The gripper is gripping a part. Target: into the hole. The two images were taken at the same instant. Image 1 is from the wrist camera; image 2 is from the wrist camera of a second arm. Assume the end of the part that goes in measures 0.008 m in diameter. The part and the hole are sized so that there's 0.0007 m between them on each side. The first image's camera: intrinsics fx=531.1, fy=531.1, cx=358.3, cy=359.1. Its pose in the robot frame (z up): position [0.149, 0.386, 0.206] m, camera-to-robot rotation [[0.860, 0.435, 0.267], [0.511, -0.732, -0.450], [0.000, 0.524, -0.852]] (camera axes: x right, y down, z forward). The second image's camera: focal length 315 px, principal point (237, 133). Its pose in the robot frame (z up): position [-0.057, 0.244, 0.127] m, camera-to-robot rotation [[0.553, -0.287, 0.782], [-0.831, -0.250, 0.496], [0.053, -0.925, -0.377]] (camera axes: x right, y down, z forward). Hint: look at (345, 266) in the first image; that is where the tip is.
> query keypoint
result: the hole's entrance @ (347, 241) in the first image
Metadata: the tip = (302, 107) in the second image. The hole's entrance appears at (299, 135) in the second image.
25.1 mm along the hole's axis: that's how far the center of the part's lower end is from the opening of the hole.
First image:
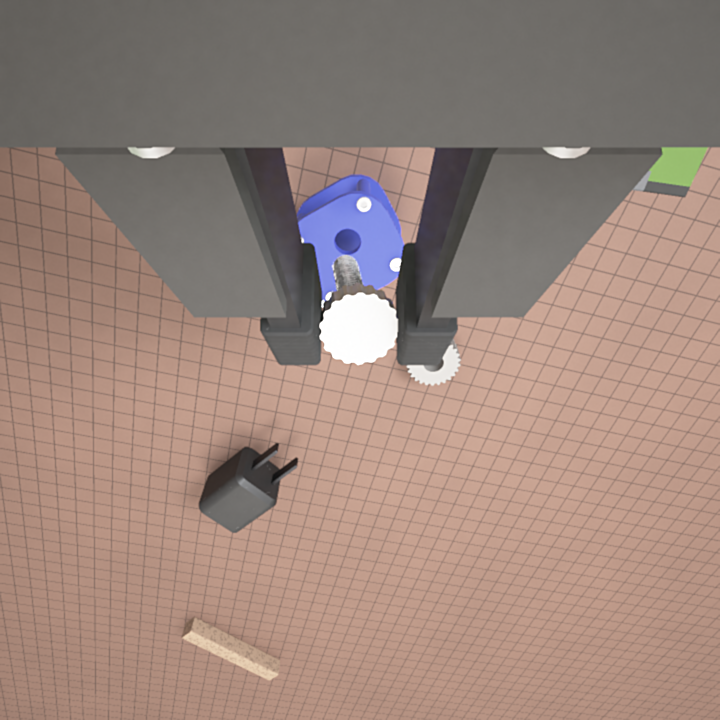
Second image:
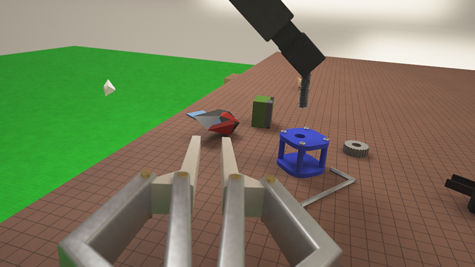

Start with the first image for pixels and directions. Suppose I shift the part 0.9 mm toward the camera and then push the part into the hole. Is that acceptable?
Not yet. That move goes the wrong way. Swing the part's tail end 6° left, pivoting on its tip. Move the part 0.9 mm away from the camera. Then guide it straight in.
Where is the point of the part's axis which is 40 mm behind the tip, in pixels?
(359, 328)
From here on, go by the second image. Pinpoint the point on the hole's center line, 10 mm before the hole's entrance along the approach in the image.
(301, 124)
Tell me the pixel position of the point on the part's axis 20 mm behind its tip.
(305, 82)
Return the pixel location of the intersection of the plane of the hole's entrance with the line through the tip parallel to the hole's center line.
(298, 136)
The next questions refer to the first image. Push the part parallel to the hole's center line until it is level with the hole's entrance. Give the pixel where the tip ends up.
(346, 239)
